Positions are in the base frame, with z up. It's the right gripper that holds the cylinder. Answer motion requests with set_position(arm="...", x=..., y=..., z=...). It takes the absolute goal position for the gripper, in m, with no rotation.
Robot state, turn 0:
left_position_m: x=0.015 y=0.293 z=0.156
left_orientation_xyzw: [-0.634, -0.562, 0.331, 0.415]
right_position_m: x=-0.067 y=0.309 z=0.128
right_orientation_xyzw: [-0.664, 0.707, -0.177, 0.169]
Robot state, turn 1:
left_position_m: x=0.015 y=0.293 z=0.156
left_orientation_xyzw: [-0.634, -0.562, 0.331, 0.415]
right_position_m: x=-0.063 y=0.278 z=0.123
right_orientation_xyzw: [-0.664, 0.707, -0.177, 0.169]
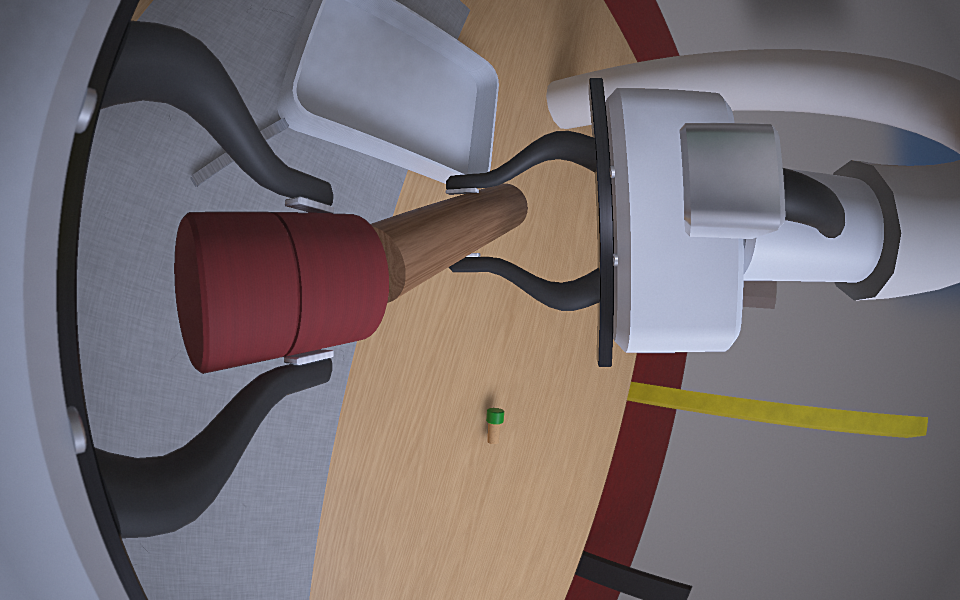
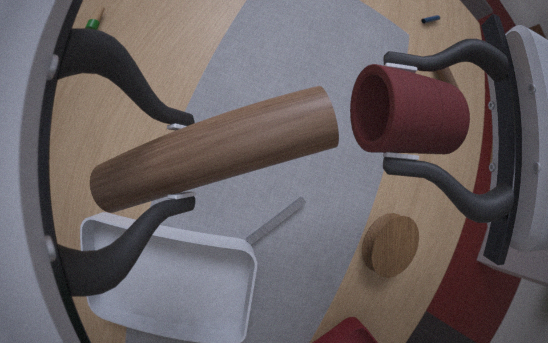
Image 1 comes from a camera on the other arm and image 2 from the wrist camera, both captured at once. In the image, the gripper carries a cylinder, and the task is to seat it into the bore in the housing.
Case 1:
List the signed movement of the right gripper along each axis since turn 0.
x=0.004 y=-0.031 z=-0.005
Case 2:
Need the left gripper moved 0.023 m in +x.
set_position(arm="left", x=0.038, y=0.293, z=0.156)
